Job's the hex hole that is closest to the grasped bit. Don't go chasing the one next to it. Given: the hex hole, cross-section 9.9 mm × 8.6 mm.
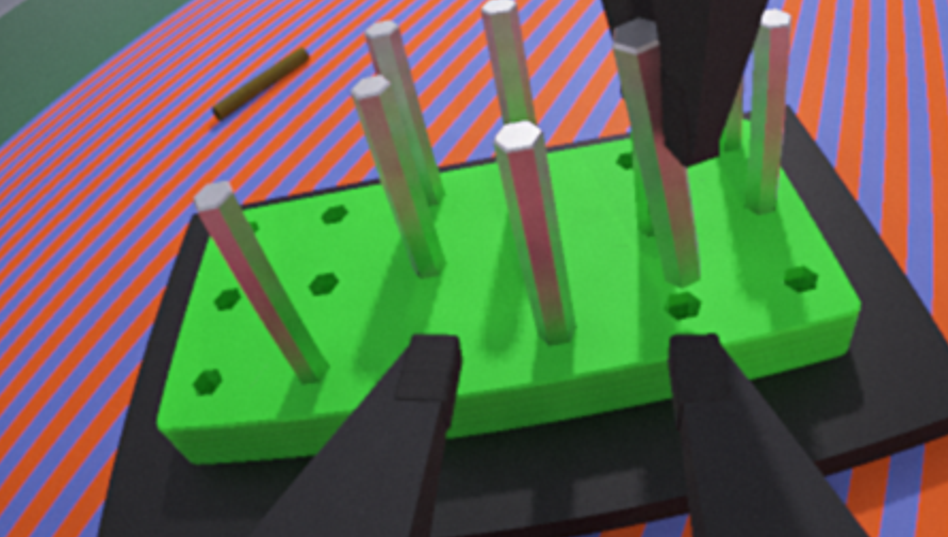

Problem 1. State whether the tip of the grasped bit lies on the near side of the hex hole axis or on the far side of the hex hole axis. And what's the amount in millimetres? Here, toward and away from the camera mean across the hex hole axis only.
Far side, 1 mm

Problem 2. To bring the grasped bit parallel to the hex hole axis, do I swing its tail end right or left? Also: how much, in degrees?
Right, 5.6°

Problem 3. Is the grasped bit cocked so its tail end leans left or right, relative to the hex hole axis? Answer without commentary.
Left

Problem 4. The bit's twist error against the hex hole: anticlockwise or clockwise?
The twist error is anticlockwise.

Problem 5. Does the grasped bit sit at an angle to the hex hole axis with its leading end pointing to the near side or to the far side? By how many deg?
Far side, 9.1°

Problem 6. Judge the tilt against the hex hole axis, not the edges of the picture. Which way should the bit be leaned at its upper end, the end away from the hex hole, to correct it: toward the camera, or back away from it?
Back away from it
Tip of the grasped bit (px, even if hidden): [683, 273]
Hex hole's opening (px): [683, 305]
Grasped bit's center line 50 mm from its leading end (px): [654, 117]
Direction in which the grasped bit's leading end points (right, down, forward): [0.21, 0.66, 0.72]
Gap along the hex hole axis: 11 mm
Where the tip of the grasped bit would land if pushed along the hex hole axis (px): [683, 302]
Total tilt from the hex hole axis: 10.7°
